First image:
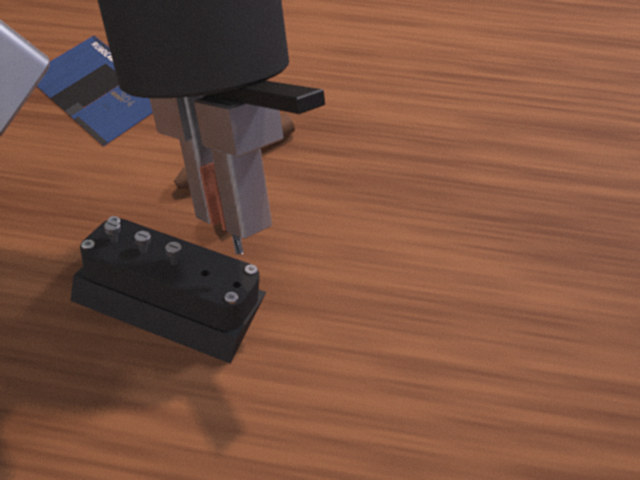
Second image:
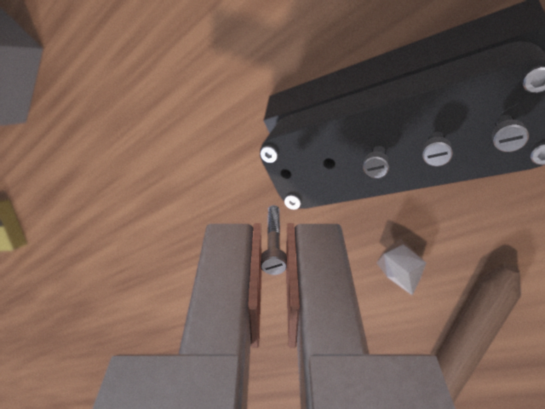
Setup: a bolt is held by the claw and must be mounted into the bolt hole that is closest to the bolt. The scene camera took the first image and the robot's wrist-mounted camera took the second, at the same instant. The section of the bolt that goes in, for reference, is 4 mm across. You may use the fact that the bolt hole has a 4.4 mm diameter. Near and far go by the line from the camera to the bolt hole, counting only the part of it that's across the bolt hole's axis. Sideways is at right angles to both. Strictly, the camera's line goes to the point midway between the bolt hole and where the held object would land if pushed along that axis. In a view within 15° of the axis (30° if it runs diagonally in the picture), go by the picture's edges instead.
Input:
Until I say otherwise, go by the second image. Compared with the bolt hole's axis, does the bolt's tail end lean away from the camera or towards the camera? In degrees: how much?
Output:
Towards, 7°
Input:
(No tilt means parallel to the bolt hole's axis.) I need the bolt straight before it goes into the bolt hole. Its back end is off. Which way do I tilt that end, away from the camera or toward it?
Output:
Away from the camera.
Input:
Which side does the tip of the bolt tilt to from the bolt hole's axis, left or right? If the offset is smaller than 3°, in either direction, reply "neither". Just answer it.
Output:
Left
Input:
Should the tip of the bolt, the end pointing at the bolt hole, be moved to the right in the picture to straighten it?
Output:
Yes
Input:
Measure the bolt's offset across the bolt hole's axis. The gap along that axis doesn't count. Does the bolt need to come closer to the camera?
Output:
Yes.
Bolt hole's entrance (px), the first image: (236, 284)
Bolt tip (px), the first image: (239, 252)
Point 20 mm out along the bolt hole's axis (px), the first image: (238, 254)
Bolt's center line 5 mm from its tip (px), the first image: (237, 243)
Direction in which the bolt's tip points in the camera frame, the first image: [0.11, 0.89, 0.45]
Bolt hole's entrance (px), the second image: (285, 173)
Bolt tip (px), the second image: (273, 209)
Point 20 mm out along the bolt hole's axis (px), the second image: (268, 206)
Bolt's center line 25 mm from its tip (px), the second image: (273, 265)
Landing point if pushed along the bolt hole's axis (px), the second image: (289, 178)
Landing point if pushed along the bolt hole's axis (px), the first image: (238, 281)
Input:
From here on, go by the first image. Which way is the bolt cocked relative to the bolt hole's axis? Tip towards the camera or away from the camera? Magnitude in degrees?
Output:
Towards, 14°
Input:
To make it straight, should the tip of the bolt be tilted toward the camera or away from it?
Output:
The tip should be tilted 14° away from the camera.
